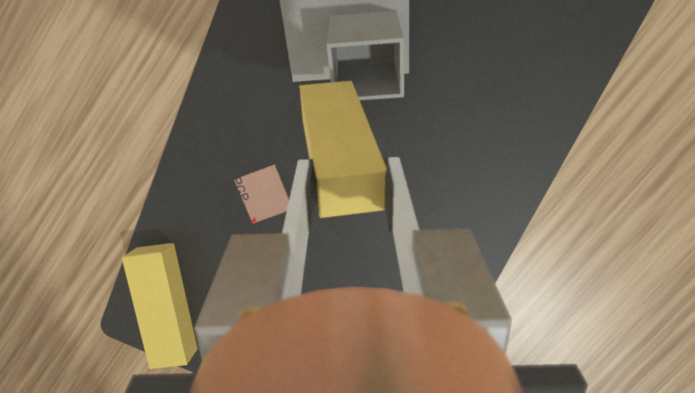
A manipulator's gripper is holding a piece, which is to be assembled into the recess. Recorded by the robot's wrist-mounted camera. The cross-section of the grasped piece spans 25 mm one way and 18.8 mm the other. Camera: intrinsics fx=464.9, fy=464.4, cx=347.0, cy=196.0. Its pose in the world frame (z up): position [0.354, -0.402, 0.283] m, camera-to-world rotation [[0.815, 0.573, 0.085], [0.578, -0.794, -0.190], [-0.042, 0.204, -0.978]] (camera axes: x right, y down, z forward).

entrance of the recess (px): (366, 71)
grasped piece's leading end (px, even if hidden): (326, 100)
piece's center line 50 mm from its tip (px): (341, 155)
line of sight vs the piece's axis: 27°
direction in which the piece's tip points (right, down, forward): [-0.16, -0.61, 0.78]
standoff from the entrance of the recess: 3.5 mm
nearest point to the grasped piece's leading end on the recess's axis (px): (366, 74)
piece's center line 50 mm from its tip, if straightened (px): (321, 155)
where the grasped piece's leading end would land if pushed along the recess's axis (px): (326, 97)
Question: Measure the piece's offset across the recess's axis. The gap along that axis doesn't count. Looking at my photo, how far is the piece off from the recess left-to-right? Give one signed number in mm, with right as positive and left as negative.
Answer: -19.1 mm
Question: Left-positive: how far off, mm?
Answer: 19.1 mm
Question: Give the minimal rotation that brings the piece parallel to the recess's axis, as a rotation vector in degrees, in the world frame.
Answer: [4, -8, -4]
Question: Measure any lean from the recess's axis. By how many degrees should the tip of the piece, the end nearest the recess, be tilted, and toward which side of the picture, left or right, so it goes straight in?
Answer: 10° to the right
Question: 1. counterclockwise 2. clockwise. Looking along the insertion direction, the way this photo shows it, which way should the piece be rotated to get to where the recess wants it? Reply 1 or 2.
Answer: 1
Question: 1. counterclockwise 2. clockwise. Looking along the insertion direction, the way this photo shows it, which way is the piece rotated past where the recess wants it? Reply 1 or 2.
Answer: 2
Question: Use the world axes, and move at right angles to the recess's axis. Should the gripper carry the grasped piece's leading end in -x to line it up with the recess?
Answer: no
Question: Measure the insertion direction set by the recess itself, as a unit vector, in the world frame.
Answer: [-0.28, 0.34, -0.90]
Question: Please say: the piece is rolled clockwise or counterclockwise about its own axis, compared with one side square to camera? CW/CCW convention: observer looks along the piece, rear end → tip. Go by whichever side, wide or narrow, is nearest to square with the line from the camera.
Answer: clockwise
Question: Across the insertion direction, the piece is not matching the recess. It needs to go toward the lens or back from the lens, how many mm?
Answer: Toward the lens, 14.0 mm.
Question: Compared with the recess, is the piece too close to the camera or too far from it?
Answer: Too far
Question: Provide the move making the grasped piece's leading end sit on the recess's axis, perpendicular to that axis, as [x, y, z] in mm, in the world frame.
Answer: [9.0, 21.3, 5.2]
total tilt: 10°
